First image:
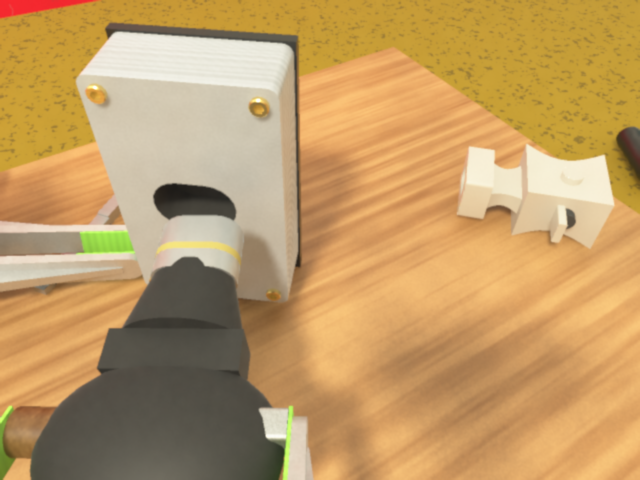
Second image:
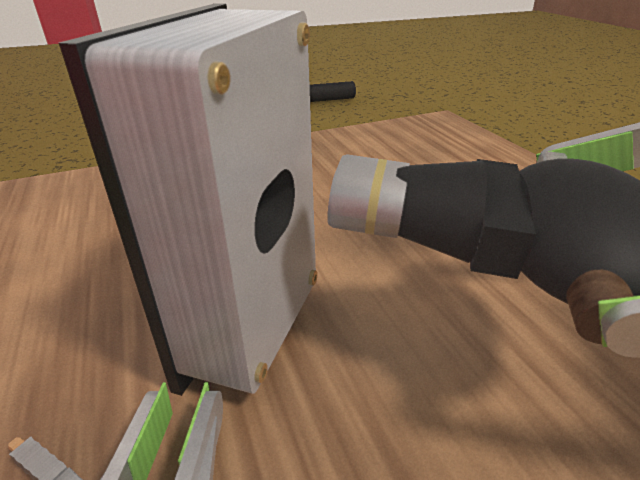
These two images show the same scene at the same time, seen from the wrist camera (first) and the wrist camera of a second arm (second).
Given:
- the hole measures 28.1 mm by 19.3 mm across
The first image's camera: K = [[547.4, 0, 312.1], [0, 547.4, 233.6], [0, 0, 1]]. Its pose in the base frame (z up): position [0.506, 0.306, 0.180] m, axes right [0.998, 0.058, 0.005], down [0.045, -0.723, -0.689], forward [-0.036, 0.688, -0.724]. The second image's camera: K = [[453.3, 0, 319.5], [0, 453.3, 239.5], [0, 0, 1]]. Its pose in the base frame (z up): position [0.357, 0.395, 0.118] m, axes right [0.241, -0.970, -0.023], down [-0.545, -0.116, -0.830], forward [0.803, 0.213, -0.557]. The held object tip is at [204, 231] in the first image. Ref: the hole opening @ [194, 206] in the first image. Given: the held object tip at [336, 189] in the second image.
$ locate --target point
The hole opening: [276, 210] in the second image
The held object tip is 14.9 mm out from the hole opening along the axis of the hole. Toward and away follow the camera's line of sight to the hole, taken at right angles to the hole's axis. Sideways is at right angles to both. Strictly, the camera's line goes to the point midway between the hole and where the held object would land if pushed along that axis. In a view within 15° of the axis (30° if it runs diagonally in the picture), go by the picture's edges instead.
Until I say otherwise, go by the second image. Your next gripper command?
Swing the held object's back end 7° closer to the camera, pivoting on its tip. Twist it 2° clockwise, as seen from its back end. Shift the held object 8.0 mm down in the image and 4.6 mm closer to the camera. Then push it straight in.
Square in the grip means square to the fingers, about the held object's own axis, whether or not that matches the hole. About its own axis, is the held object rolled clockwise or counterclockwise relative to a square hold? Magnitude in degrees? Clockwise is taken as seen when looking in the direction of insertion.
1° counterclockwise
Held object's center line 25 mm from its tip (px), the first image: [190, 301]
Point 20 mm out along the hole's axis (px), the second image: [345, 221]
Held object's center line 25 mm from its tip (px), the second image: [427, 203]
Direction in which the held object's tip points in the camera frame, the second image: [-0.97, -0.17, 0.15]
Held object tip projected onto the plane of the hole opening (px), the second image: [286, 182]
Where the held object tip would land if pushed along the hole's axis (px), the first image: [216, 198]
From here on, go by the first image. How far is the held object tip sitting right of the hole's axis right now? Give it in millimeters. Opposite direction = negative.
5.7
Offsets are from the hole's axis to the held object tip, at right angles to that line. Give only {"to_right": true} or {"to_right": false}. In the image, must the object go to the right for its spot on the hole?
{"to_right": false}
